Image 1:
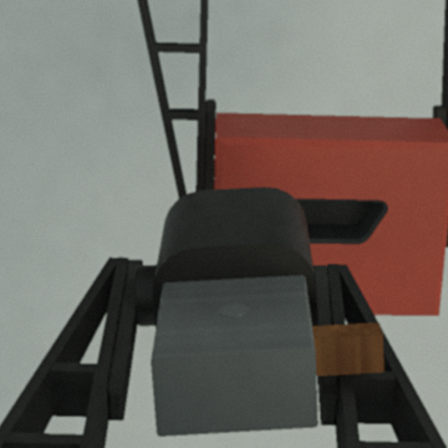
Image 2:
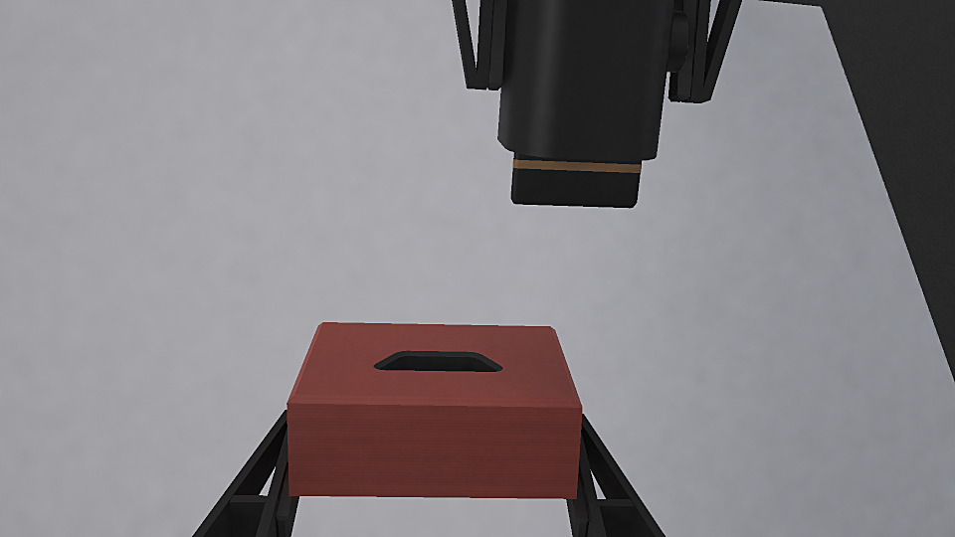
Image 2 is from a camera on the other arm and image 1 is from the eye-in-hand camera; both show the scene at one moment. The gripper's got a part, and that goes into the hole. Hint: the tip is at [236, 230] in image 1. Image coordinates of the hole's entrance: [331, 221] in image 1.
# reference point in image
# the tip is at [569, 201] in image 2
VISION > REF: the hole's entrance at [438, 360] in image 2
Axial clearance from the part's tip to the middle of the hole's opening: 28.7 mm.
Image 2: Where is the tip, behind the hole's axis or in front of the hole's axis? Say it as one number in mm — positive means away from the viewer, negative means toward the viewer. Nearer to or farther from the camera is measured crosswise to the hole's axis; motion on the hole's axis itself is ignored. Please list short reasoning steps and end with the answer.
Image 2: tip at [569, 201], hole at [438, 360]
Image 1: tip at [236, 230], hole at [331, 221]
Let g be the gap along the axis, d the offset away from image 2's camera, and s the offset to the right in image 2
s ≈ 19.0 mm
In image 2 it looks 23.2 mm out along the axis: 0.93 g + 0.36 d - 0.02 s = 23.2
In image 1 it looks -2.5 mm out along the axis: 0.39 g + 0.86 d - 0.33 s = -2.5
Solving: g = 28.7 mm, d = -8.6 mm
Answer: -8.6
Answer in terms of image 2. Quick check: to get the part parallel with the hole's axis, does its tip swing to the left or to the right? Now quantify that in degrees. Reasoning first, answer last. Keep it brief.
Tip at [569, 201]
20 mm back along its center line: [583, 59]
If it were straight, that would be at [578, 58]
The difference has a component of 4.7 px to the right
At about 7.29 px/mm, that's 4.7 / 7.29 = 0.6 mm
Its rear end leans asin(0.6 / 20) = 2° that way, so its tip points to the left
Answer: right, 2°
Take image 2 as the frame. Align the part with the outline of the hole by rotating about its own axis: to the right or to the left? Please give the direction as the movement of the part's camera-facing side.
left
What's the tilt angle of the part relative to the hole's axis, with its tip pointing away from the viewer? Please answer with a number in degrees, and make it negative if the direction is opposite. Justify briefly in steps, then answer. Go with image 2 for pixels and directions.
Tip at [569, 201]
20 mm back along its center line: [583, 59]
If it were straight, that would be at [578, 58]
The difference has a component of 0.4 px toward the viewer
At about 0.62 px/mm, that's 0.4 / 0.62 = 0.6 mm
Its rear end leans asin(0.6 / 20) = 2° that way, so its tip points away from the viewer
Answer: 2
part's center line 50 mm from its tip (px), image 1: [235, 387]
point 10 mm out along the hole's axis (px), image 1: [337, 243]
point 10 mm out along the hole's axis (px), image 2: [439, 301]
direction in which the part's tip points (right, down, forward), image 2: [-0.06, 0.95, 0.30]
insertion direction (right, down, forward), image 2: [-0.03, 0.96, 0.27]
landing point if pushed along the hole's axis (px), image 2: [558, 386]
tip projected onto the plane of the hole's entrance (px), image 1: [232, 167]
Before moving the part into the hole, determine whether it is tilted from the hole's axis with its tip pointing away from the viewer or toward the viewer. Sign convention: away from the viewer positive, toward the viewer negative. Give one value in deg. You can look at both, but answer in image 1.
2
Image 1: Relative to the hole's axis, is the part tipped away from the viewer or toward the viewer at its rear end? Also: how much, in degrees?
toward, 2°
